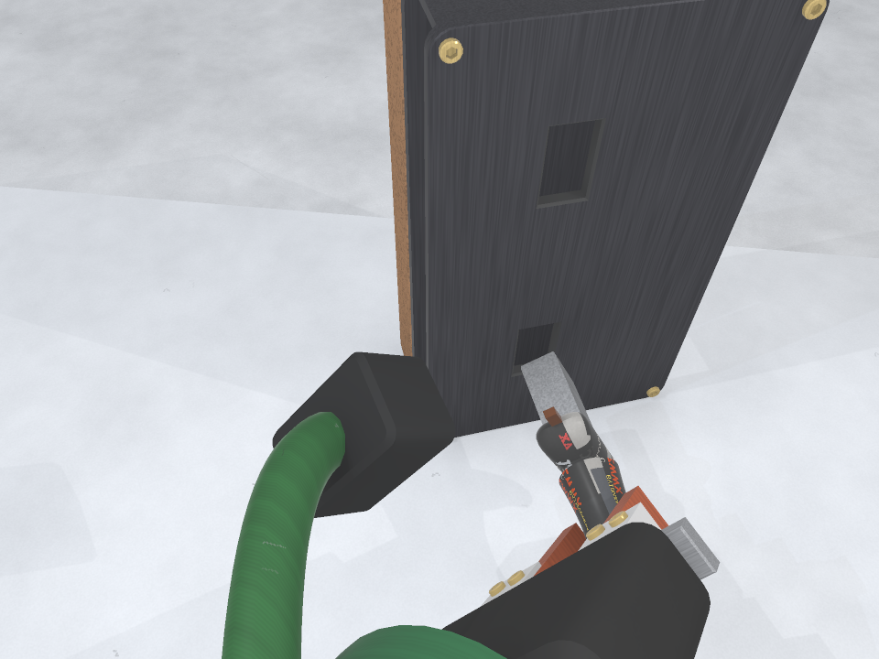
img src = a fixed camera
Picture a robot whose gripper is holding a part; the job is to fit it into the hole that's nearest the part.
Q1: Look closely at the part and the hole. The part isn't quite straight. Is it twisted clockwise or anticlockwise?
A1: anticlockwise
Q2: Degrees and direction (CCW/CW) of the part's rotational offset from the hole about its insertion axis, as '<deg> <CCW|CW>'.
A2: 26 CCW
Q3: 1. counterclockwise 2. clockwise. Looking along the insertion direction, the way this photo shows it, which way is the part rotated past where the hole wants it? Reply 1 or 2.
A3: 1
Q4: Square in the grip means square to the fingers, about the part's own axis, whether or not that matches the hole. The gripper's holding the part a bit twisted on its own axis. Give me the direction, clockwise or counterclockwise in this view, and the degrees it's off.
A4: Clockwise, 23°
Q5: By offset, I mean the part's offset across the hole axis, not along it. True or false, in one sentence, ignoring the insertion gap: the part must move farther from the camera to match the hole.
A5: True, it must move farther from the camera.
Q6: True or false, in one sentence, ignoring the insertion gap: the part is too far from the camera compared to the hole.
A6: False, it is not too far from the camera.
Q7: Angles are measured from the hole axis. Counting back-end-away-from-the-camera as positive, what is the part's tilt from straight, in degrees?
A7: 3 degrees
